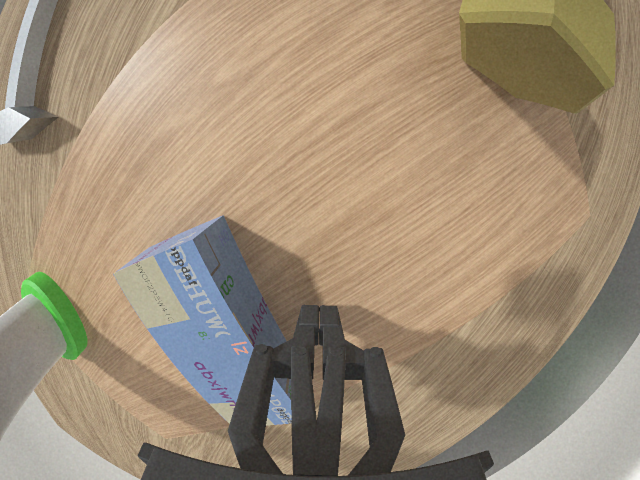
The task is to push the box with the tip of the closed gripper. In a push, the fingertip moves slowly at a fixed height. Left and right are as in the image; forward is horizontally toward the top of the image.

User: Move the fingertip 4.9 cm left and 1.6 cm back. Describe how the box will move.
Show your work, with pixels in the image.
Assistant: The push goes from [319, 315] to [231, 335].
In the image, it goes mostly left.
The center of mass is at [223, 342]. Projected to the push's height, it's at [226, 335].
The push's line passes through the center of mass.
Pushing left, through the center of mass, slides it with almost no turn.
Answer: It slides along with almost no turn.
